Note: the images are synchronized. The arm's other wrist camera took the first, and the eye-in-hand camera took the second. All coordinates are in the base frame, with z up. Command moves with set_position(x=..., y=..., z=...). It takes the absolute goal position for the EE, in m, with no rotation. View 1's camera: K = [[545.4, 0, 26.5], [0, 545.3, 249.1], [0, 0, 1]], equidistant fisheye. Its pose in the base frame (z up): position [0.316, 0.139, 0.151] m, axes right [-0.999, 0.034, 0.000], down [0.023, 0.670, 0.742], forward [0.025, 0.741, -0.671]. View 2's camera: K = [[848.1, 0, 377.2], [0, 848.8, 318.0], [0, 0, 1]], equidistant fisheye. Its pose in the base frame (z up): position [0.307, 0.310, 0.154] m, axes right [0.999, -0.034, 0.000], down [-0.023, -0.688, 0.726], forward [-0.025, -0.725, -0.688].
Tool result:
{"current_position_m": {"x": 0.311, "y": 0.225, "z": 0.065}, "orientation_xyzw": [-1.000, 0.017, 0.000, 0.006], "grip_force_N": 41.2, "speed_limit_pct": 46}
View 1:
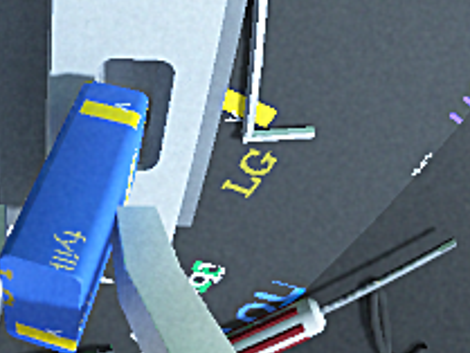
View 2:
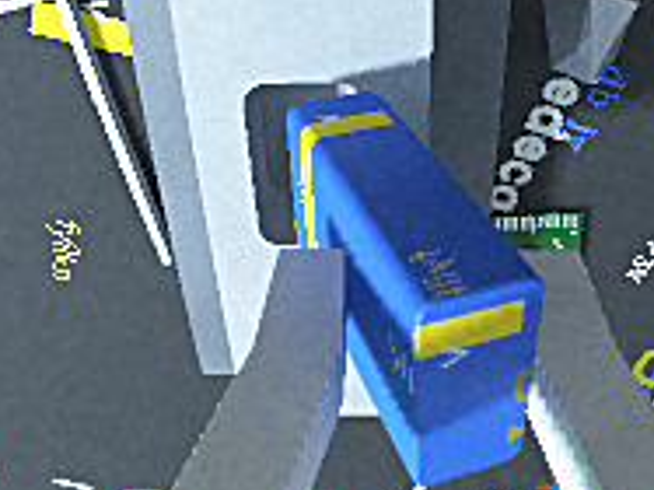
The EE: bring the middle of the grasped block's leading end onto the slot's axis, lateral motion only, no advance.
set_position(x=0.305, y=0.224, z=0.065)
